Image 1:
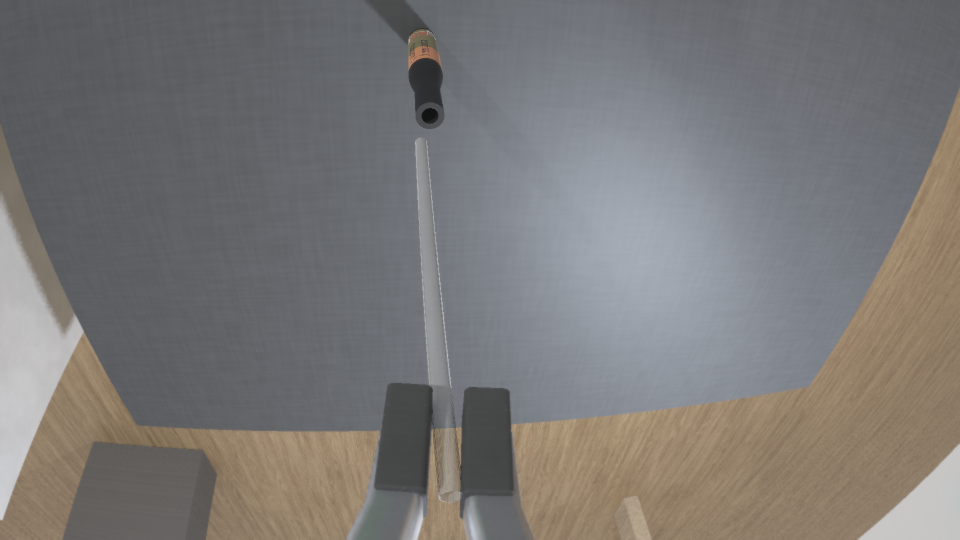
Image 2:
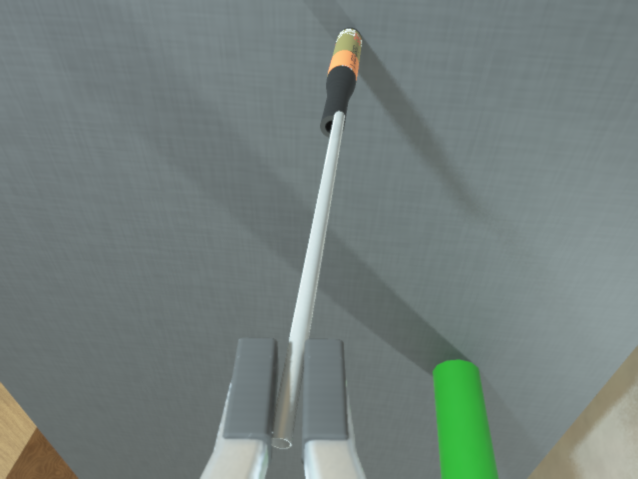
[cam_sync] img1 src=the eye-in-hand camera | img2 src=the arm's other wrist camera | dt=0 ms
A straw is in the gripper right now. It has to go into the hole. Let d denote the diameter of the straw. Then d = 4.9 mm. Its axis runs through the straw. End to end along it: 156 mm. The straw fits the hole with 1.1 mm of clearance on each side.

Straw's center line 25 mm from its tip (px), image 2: (334,142)
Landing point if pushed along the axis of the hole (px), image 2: (340,109)
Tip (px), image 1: (421,142)
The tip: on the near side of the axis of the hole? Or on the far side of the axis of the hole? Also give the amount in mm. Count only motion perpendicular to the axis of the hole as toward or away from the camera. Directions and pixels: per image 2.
Near side, 9.8 mm
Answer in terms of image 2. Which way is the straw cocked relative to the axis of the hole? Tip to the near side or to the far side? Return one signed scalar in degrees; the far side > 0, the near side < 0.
0
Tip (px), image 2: (339,116)
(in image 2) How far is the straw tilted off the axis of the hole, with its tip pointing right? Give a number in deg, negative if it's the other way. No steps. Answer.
0
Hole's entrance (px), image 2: (332,127)
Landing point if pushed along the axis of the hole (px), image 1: (420,136)
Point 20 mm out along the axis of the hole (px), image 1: (432,134)
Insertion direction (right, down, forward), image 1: [-0.12, -0.62, 0.78]
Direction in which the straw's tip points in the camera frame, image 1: [-0.12, -0.62, 0.78]
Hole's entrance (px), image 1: (430,115)
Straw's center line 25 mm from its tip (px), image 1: (422,170)
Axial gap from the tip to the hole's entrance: 6.8 mm
